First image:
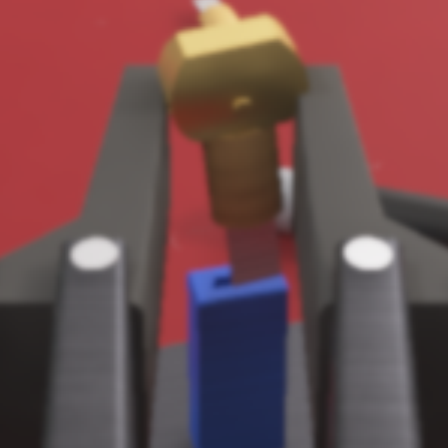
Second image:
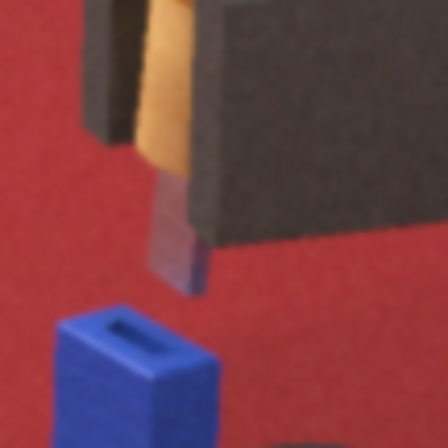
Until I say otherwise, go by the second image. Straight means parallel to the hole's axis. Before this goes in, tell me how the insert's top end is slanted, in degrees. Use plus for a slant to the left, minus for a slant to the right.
-4.0°
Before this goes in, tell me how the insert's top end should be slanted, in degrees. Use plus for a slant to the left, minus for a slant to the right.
+4.0°
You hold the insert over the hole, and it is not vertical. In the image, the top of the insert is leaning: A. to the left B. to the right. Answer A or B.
B
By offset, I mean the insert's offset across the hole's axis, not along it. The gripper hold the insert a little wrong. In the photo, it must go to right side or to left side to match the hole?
Left side
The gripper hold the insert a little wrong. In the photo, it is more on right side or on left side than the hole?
Right side
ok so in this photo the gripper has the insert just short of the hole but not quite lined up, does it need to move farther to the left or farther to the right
farther to the left
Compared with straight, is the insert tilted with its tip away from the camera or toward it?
It's tilted with its tip away from the camera.
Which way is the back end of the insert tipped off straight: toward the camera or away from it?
The back end is tipped toward the camera.
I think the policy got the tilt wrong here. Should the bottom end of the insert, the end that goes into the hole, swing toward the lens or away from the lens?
toward
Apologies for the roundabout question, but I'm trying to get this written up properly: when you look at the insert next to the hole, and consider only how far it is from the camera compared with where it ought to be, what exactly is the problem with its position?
It's too far from the camera
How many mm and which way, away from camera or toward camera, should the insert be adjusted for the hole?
4 mm toward the camera.
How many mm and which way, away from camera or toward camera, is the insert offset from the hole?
4 mm away from the camera.
